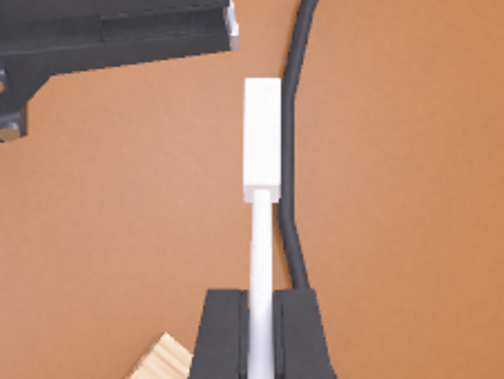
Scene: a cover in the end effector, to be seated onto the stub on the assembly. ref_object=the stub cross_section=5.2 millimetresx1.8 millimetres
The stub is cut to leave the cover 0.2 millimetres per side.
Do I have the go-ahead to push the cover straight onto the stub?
Not yet. Swing the cover's tail end 11° right and 14° towards the camera, pivoting on its leading end. Shift the cover 3.1 mm left and 1.7 mm towards the camera. Then slide it straight on.

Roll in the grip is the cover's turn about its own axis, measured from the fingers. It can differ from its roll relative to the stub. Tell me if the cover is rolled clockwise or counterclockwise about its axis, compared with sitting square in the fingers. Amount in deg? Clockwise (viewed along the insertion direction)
0°
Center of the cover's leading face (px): (262, 88)
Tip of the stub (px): (235, 43)
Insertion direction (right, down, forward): [-0.17, -0.79, 0.59]
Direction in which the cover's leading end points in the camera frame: [0.00, -0.92, 0.38]
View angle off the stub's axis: 47°
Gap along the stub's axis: 10.6 mm
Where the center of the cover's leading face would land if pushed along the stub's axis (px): (253, 46)
